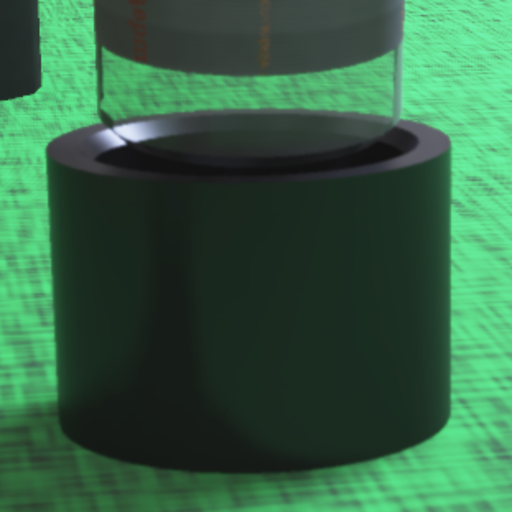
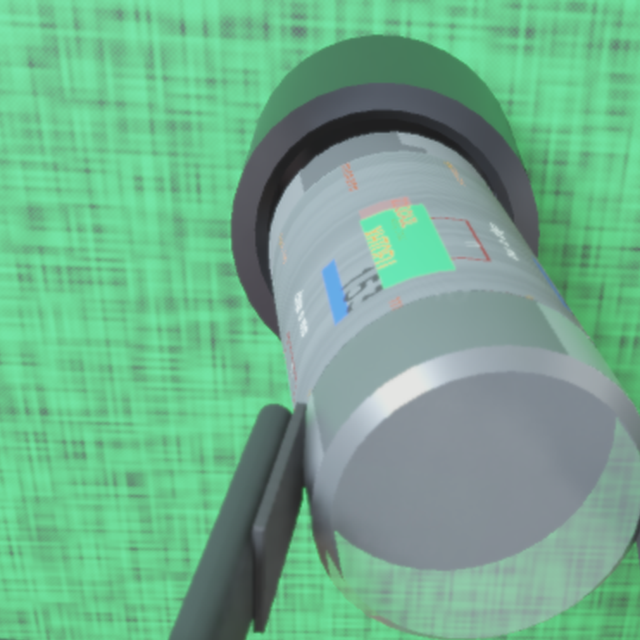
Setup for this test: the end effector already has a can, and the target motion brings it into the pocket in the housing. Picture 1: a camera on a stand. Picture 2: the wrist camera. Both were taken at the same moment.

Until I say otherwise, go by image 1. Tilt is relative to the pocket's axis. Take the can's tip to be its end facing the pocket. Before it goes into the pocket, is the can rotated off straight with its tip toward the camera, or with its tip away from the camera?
It's rotated with its tip away from the camera.
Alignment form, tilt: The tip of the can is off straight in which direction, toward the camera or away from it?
The tip is off straight by 8° away from the camera.
